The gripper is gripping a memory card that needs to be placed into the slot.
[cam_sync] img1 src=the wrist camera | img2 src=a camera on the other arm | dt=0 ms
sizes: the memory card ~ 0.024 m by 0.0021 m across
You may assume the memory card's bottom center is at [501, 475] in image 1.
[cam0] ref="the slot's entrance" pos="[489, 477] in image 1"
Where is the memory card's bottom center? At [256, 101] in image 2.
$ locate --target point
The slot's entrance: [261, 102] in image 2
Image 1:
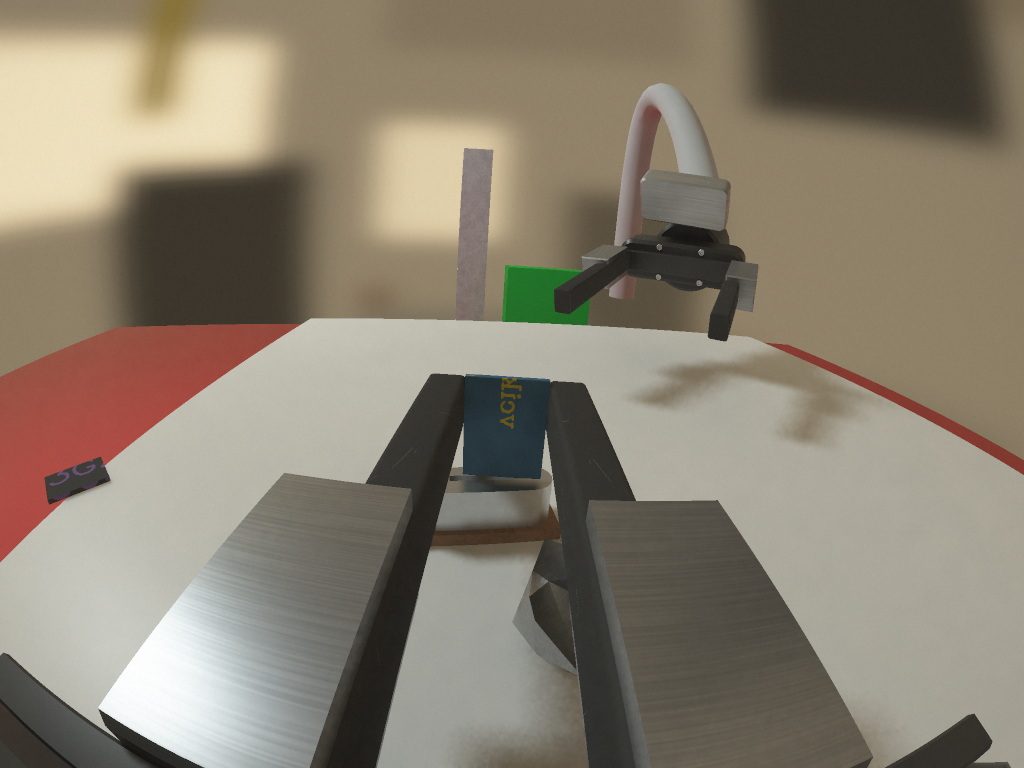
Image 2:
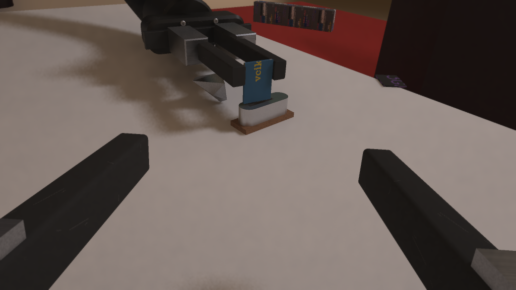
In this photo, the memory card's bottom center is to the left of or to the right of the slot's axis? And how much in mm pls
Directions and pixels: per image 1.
Right, 4 mm

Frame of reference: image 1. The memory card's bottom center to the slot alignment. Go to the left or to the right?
Left

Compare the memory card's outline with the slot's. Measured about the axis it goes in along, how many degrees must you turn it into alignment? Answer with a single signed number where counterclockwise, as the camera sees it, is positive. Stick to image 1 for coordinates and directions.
+11.0 degrees

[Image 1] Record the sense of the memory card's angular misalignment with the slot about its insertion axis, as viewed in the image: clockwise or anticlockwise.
clockwise

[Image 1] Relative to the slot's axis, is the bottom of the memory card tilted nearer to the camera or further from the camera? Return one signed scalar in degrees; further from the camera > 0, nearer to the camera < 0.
0.0

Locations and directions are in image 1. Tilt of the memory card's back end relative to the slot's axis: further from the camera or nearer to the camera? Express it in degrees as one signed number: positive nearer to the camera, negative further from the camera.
0.0
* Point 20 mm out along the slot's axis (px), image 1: [492, 418]
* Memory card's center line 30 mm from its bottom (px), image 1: [507, 383]
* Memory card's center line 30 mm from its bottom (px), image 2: [258, 63]
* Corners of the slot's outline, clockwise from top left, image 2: [247, 105], [271, 97], [274, 98], [250, 106]
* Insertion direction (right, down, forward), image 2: [-0.04, 0.85, 0.52]
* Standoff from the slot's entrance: 1 mm
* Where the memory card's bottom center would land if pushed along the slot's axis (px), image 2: [256, 102]
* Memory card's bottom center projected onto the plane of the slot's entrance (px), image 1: [501, 479]

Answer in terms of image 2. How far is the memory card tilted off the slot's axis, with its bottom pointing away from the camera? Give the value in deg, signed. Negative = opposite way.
0.0
